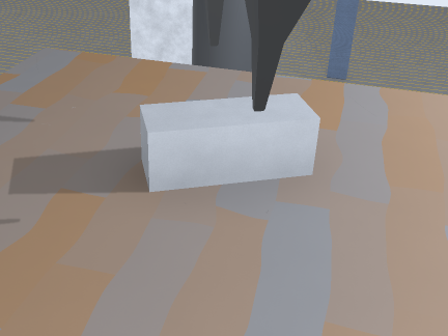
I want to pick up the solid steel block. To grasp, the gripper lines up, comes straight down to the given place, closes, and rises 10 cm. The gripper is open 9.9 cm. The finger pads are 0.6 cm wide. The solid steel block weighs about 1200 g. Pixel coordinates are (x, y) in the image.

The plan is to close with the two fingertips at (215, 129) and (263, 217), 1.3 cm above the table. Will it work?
Yes
